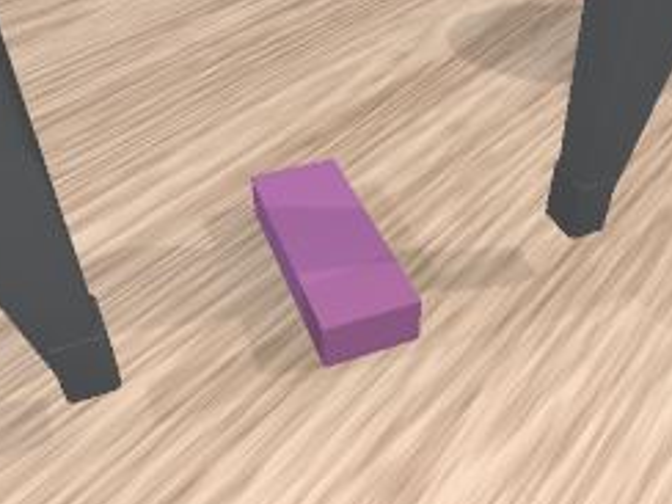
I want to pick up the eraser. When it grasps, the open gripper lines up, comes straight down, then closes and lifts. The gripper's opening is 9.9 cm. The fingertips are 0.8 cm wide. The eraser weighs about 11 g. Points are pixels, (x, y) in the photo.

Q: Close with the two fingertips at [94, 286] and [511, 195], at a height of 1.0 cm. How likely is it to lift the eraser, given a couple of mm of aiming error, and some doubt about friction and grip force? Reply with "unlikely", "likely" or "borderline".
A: borderline
